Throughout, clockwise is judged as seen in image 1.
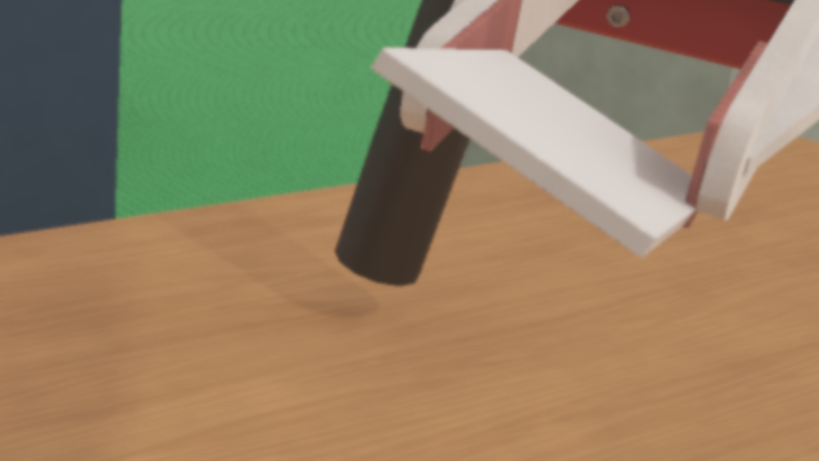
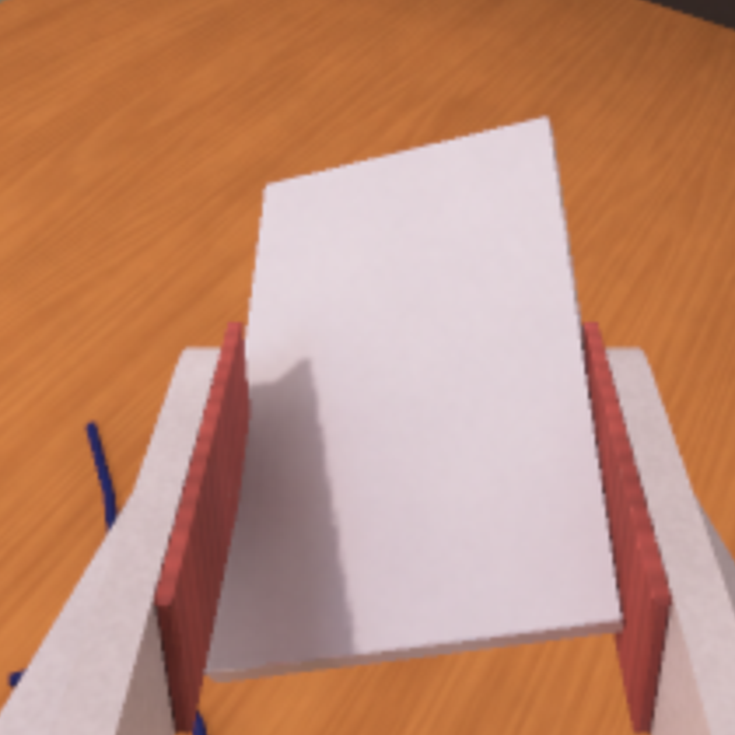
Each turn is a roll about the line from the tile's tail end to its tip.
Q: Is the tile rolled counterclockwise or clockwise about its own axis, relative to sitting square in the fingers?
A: clockwise
